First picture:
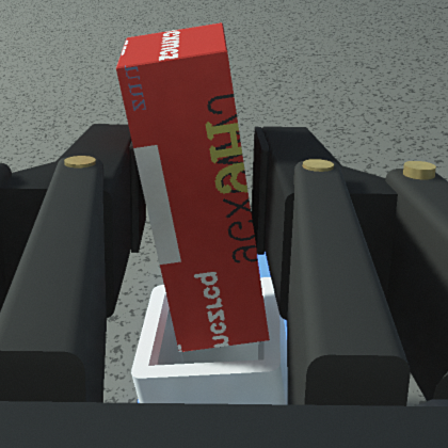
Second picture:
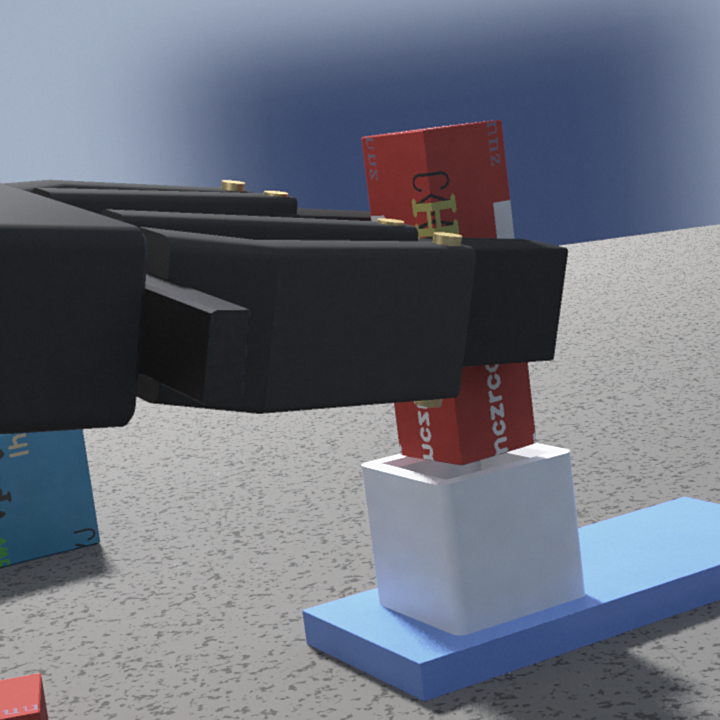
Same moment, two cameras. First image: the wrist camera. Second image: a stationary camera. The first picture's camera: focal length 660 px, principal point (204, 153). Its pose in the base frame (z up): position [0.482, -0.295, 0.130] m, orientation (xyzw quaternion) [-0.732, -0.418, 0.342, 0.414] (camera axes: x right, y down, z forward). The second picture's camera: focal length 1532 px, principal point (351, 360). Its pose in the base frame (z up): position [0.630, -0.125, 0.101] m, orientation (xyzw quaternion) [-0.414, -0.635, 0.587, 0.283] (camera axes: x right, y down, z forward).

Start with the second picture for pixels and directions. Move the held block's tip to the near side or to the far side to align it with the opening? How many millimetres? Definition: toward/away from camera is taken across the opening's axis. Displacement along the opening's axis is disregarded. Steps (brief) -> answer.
The second picture: tip at (468, 449), opening at (463, 457)
The first picture: tip at (222, 317), opening at (210, 323)
Let g be the gap along the axis, d the offset away from the second picture's camera, and s the offset to the right in the second picture
s ≈ 1.0 mm
In the second picture it looks 1.4 mm out along the axis: 0.98 g + 0.22 d = 1.4
In the first picture it looks 2.9 mm across the axis (right is positive): -0.71 d + 0.7 s = 2.9
Solving: g = 2.1 mm, d = -3.1 mm
So: far side, 3.1 mm

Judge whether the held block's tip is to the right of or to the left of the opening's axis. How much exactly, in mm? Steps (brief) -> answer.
Tip at (468, 449), opening at (463, 457)
Gap along the axis ≈ 2.1 mm
Pushed straight in, it lands at (469, 460)
Its miss has a component of 5.1 px right
Scale that way ≈ 5.21 px/mm
Offset = 5.1 / 5.21 = 1.0 mm
So: right, 1.0 mm

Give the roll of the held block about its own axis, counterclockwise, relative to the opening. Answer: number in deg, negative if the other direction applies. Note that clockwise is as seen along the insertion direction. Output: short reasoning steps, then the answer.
Across its tip, its midline runs from (430, 460) to (504, 439)
Matched to the opening, that would run from (427, 460) to (507, 440)
So it's rolled about 6° counterclockwise
So: 6

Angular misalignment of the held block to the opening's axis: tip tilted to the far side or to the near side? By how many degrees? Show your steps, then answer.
If it were straight, the held block would be seen about 78° from end-on
It's seen about 78° from end-on
Its top leans 78 - 78 = 0°
So: 0°
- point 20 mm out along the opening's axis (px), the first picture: (195, 247)
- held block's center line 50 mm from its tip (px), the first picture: (183, 102)
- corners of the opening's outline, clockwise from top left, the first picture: (169, 296), (258, 290), (257, 355), (155, 360)
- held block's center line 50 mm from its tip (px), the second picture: (437, 189)
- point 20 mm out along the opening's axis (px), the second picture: (451, 356)
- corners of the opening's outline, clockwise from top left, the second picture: (389, 462), (477, 440), (540, 452), (448, 477)
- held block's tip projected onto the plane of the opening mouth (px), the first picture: (224, 325)

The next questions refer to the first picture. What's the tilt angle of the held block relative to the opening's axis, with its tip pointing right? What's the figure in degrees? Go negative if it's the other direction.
0

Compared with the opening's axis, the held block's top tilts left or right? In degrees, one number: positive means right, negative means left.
0
